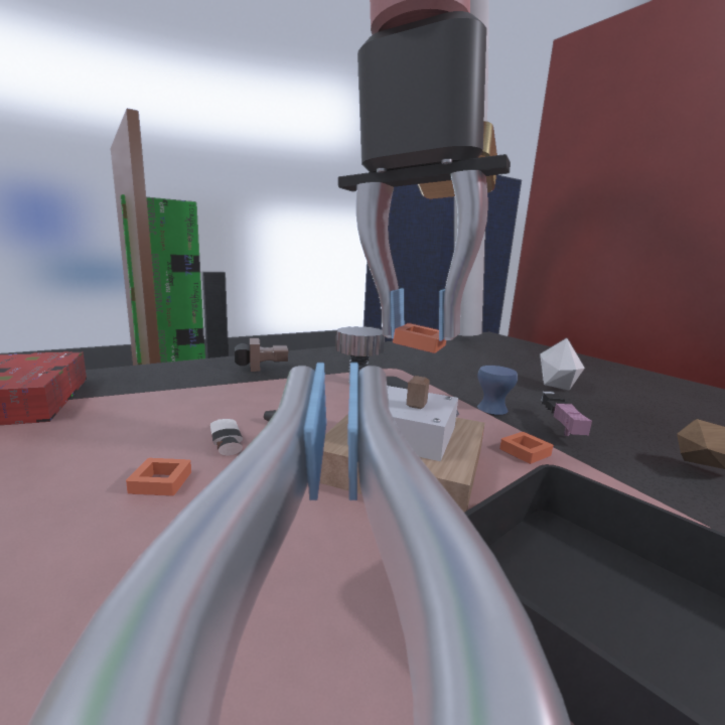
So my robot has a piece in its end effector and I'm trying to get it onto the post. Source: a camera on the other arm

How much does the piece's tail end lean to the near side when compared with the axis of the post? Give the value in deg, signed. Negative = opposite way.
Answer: 1
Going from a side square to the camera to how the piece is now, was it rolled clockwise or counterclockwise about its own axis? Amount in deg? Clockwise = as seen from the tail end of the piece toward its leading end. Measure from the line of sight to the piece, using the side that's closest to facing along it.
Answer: Clockwise, 14 degrees
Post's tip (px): [419, 378]
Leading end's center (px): [419, 344]
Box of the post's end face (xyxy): [412, 375, 426, 380]
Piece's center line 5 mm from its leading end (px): [421, 335]
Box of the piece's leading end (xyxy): [392, 335, 445, 353]
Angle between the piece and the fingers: 11 degrees
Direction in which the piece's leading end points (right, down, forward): [-0.15, 0.94, 0.31]
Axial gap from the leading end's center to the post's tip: 20.4 mm
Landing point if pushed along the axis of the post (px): [416, 377]
